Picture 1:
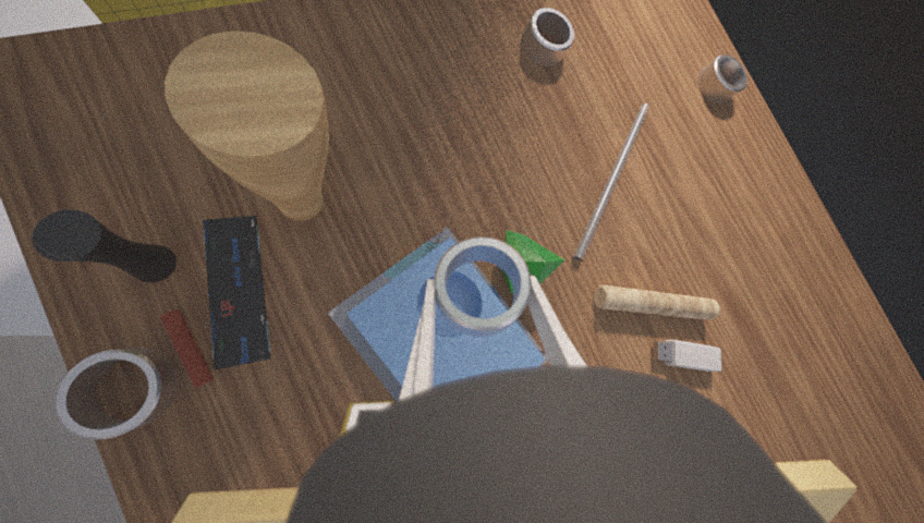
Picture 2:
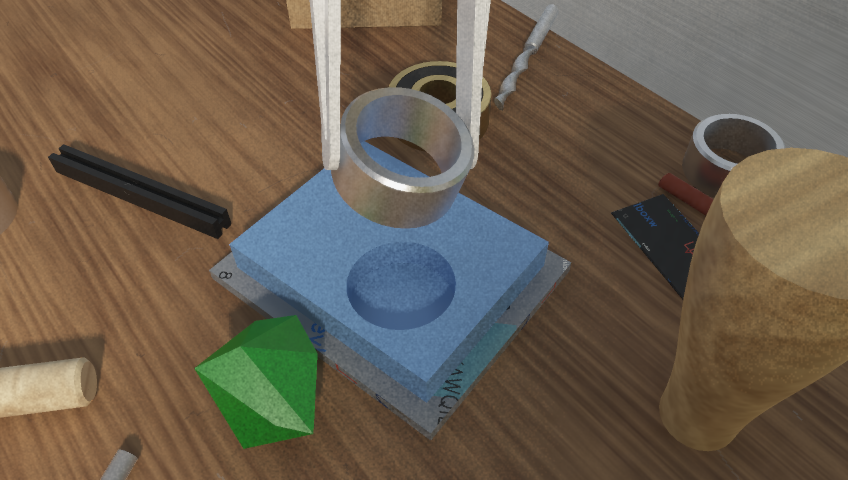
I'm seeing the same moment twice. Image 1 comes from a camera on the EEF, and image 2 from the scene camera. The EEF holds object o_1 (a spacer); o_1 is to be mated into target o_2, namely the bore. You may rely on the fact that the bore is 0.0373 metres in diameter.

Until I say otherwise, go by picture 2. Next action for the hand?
Tilt the spacer's tail end 15 deg left and 7 deg farther from the camera, pivoting on its leading end. Then push it straight in.
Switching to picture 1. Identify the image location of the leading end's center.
[479, 292]
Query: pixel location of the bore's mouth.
[450, 303]
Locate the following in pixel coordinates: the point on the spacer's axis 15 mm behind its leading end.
[482, 282]
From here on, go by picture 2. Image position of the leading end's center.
[395, 175]
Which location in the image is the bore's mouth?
[401, 283]
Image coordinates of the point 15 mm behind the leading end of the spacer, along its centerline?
[407, 139]
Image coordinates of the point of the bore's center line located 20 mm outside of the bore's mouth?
[399, 246]
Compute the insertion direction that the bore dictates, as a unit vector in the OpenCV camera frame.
[0.01, 0.64, 0.77]
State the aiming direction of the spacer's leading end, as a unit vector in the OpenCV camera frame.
[-0.26, 0.54, 0.80]
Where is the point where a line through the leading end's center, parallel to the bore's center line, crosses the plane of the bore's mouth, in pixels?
[401, 284]
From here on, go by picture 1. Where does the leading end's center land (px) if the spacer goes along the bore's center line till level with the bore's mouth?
[450, 303]
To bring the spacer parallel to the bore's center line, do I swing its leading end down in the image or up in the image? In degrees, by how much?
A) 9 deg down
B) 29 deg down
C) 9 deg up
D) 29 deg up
C
